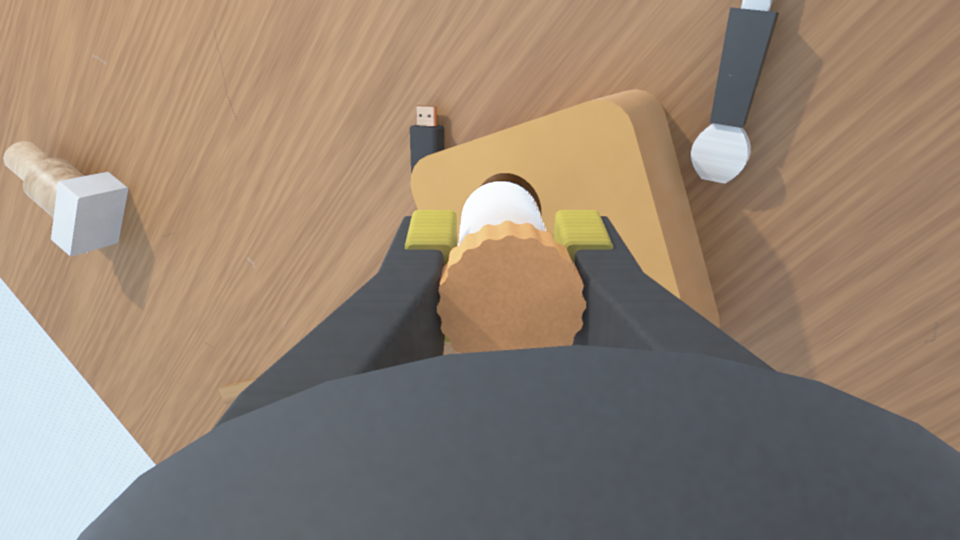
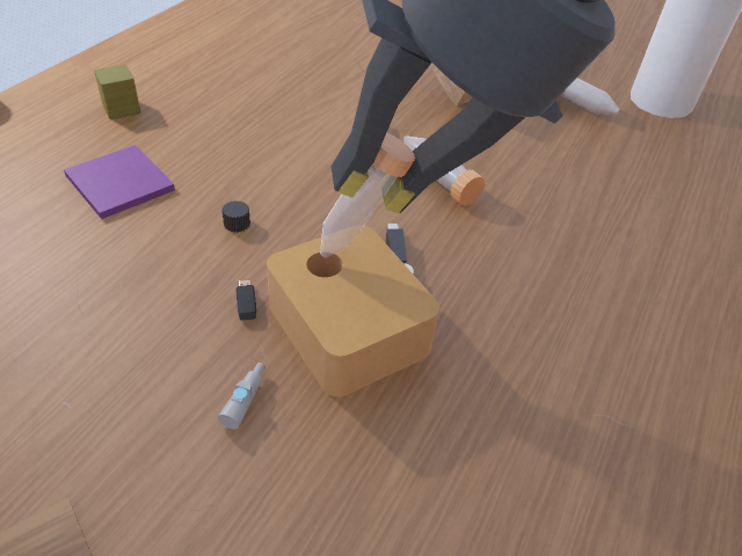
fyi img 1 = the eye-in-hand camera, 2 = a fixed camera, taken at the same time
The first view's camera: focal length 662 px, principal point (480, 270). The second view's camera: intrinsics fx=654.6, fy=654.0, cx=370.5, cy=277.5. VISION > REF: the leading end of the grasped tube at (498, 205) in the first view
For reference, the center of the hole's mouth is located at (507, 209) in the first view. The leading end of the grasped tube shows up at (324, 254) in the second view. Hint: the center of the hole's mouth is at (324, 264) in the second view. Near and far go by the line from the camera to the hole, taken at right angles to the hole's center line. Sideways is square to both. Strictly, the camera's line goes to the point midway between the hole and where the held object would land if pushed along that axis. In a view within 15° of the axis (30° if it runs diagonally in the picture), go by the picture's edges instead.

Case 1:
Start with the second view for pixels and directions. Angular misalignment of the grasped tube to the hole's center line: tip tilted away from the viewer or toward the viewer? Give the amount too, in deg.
7° toward

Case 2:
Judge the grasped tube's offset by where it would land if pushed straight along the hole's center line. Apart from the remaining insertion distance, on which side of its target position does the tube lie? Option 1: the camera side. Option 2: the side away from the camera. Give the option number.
2

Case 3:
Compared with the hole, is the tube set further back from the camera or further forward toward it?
Further back

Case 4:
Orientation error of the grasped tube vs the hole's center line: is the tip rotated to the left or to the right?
left

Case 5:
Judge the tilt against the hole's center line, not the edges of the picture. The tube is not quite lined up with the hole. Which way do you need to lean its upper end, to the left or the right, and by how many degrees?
To the left, 26°

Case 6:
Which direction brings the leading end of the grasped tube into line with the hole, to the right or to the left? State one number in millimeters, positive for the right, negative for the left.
0.5
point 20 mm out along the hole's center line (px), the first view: (476, 225)
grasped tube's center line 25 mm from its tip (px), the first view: (501, 227)
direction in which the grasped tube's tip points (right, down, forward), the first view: [0.00, -0.31, 0.95]
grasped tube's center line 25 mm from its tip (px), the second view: (344, 223)
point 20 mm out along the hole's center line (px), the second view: (325, 239)
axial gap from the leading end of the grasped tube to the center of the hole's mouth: 5.7 mm
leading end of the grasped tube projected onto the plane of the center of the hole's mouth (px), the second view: (323, 261)
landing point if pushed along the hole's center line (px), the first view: (507, 201)

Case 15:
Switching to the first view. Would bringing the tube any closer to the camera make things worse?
Yes

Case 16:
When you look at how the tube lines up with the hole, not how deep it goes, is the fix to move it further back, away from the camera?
Yes

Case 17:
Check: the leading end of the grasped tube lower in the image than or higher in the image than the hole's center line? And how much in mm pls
2.2 mm higher

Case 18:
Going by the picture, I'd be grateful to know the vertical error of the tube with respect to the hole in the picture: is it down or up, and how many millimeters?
Up, 2.2 mm
